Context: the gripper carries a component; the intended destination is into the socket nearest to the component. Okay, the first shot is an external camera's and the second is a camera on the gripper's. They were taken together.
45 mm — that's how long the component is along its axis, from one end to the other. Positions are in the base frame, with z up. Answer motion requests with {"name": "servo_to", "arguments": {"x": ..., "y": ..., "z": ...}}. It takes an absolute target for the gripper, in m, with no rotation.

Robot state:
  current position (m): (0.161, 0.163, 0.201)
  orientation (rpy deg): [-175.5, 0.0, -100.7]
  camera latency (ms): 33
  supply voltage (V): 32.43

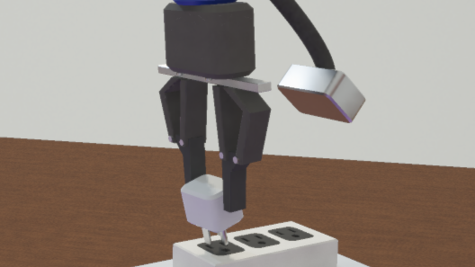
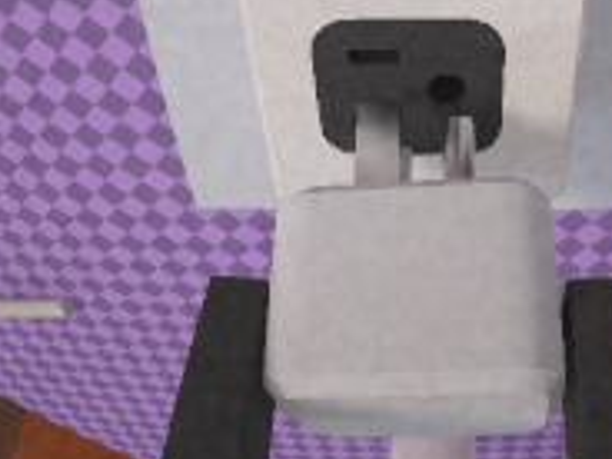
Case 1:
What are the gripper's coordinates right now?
(0.161, 0.163, 0.201)

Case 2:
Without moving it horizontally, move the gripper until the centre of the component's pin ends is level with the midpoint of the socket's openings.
{"name": "servo_to", "arguments": {"x": 0.161, "y": 0.163, "z": 0.196}}

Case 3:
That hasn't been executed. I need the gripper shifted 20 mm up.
{"name": "servo_to", "arguments": {"x": 0.161, "y": 0.163, "z": 0.221}}
